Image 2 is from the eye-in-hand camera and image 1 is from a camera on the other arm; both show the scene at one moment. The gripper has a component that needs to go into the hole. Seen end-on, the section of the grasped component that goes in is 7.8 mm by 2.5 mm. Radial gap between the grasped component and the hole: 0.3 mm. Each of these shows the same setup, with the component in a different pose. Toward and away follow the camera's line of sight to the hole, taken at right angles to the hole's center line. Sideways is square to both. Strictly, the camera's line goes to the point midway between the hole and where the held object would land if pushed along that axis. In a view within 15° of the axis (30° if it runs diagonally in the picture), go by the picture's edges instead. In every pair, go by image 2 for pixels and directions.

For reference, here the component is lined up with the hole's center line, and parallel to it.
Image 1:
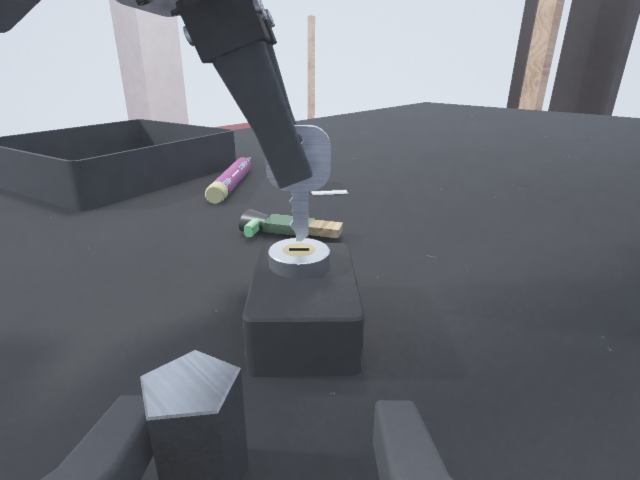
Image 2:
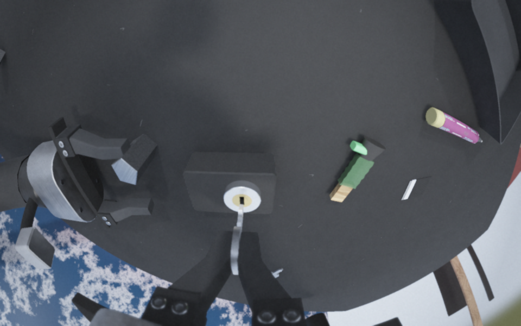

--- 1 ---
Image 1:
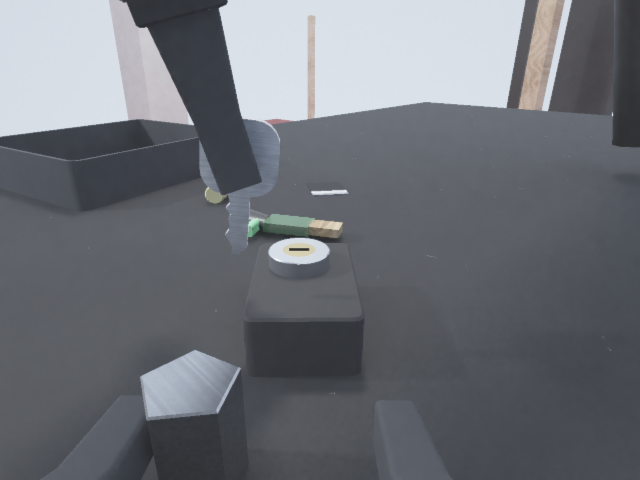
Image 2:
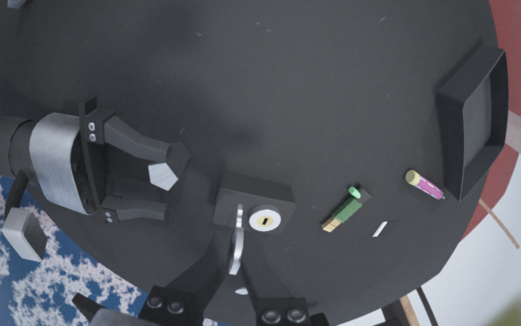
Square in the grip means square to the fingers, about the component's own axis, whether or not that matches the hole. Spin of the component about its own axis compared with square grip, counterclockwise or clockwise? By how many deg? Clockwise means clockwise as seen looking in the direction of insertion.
clockwise, 13 deg
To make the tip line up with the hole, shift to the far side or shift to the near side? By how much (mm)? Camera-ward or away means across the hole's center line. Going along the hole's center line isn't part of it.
far side, 28 mm
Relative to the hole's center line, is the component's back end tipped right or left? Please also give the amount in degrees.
left, 3 deg
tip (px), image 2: (240, 205)
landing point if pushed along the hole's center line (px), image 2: (240, 195)
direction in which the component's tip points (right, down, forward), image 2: [0.00, -0.59, 0.80]

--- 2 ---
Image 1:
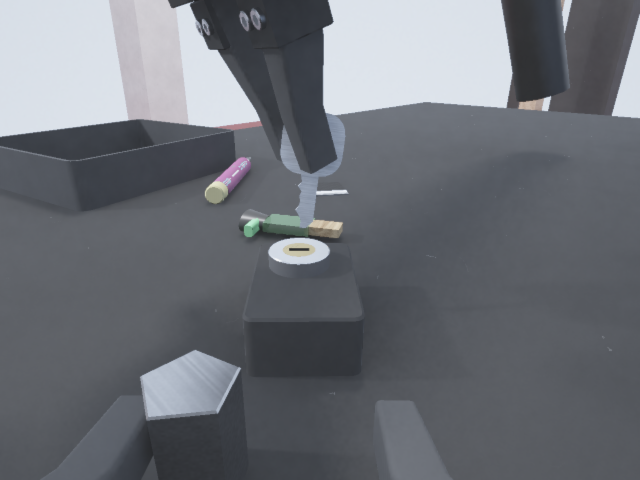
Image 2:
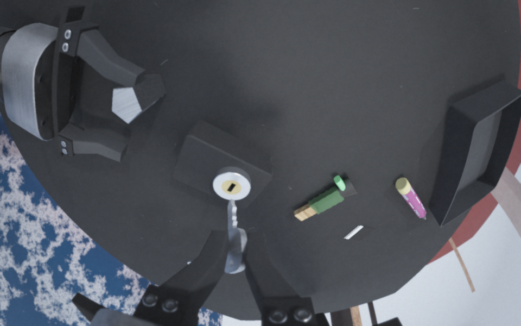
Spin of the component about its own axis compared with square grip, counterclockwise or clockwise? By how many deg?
clockwise, 32 deg
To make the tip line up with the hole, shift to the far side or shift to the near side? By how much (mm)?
near side, 2 mm
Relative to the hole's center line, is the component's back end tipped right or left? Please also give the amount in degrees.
right, 8 deg
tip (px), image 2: (232, 200)
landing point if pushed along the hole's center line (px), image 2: (233, 190)
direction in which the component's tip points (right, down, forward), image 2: [-0.10, -0.75, 0.66]

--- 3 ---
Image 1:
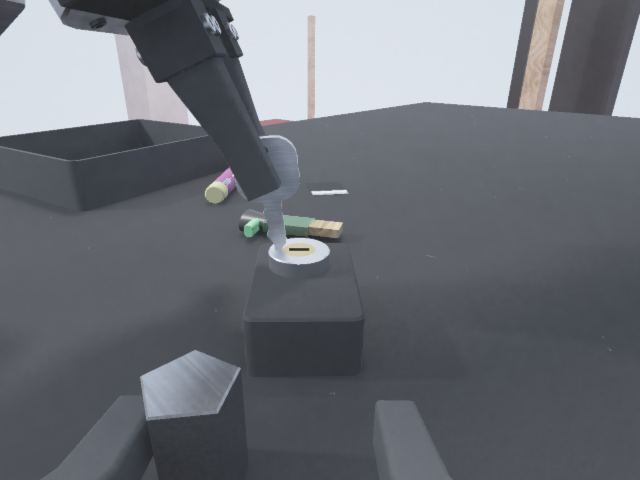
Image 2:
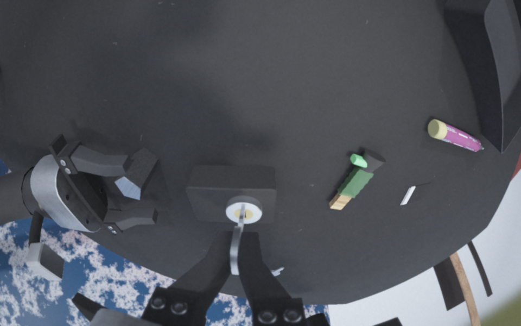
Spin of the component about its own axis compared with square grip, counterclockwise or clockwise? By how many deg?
0 deg
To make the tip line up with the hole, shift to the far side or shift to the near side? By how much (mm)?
far side, 9 mm
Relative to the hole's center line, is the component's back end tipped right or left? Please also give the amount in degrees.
left, 3 deg
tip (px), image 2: (243, 207)
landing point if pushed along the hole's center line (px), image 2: (243, 206)
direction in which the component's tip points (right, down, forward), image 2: [0.04, -0.55, 0.83]

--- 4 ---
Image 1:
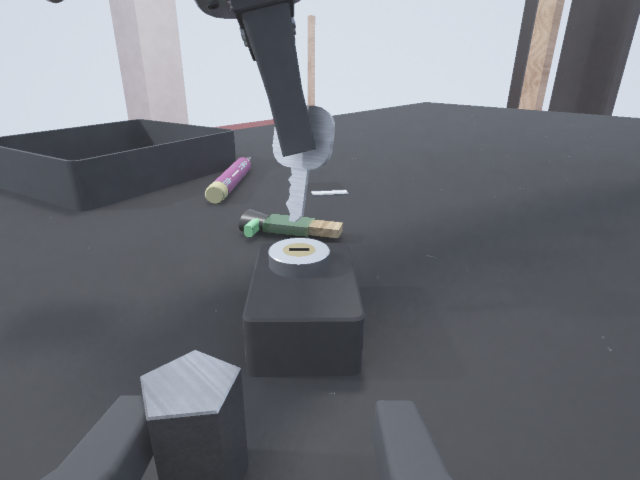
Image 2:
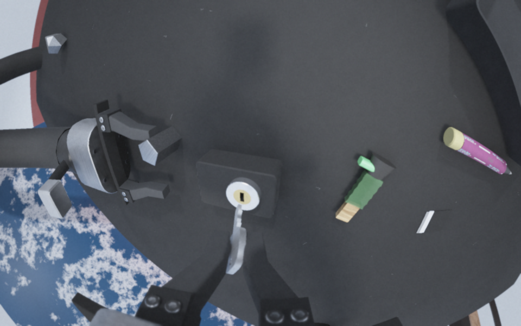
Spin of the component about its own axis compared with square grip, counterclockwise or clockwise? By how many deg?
clockwise, 23 deg
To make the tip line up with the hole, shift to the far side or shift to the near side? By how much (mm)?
far side, 3 mm
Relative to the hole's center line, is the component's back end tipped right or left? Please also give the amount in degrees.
right, 17 deg
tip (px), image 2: (239, 205)
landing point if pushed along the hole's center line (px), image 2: (245, 195)
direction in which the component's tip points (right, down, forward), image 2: [0.00, -0.59, 0.80]

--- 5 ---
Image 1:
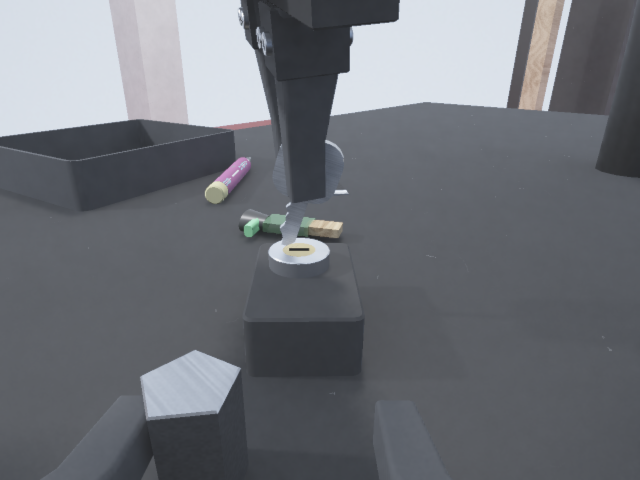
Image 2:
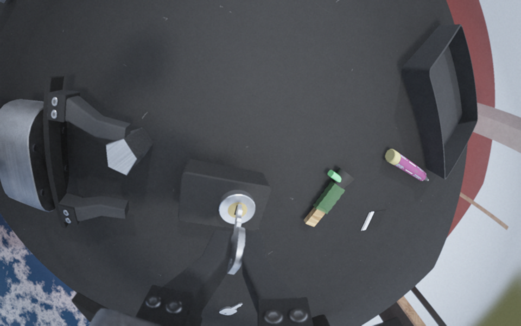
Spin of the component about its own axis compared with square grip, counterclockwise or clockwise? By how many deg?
clockwise, 20 deg
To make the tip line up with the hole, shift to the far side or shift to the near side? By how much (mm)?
far side, 6 mm
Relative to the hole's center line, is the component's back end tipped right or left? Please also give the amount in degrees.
left, 13 deg
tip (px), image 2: (239, 205)
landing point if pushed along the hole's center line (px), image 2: (239, 203)
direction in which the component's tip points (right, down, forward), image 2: [0.00, -0.59, 0.80]
